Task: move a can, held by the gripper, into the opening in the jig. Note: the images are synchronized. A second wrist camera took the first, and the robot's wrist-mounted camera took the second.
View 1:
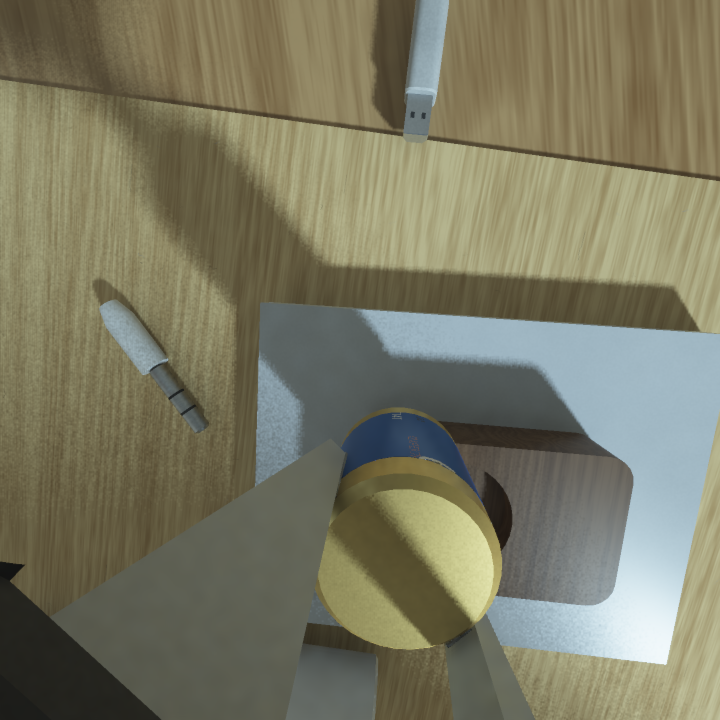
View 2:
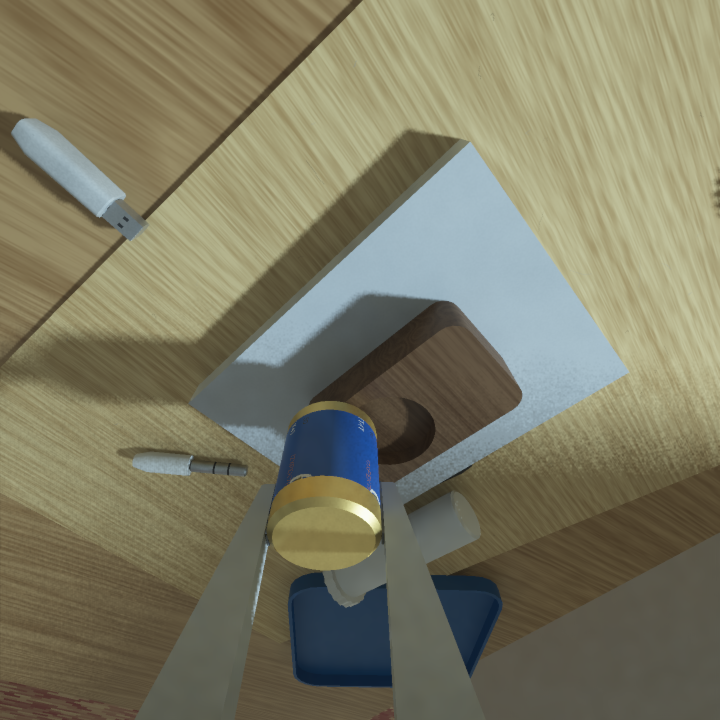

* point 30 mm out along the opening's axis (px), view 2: [396, 492]
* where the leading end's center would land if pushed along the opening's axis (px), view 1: [398, 463]
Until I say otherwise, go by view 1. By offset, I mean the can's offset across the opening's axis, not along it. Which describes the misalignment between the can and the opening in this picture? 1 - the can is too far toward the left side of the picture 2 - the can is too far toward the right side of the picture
1
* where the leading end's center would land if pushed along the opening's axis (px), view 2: [332, 432]
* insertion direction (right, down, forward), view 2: [-0.01, -0.53, 0.85]
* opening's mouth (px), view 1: [450, 519]
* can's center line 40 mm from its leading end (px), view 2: [325, 517]
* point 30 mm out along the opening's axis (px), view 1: [469, 590]
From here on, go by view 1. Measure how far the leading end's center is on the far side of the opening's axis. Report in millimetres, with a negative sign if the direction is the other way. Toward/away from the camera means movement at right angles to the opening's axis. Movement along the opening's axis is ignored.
-20
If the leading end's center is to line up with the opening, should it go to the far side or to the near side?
far side
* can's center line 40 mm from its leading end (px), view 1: [402, 543]
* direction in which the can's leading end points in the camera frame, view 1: [0.07, -0.15, 0.99]
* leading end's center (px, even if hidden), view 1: [398, 463]
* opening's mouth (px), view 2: [390, 432]
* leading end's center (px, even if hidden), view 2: [332, 432]
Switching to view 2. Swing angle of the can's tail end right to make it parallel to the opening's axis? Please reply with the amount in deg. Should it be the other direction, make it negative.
0
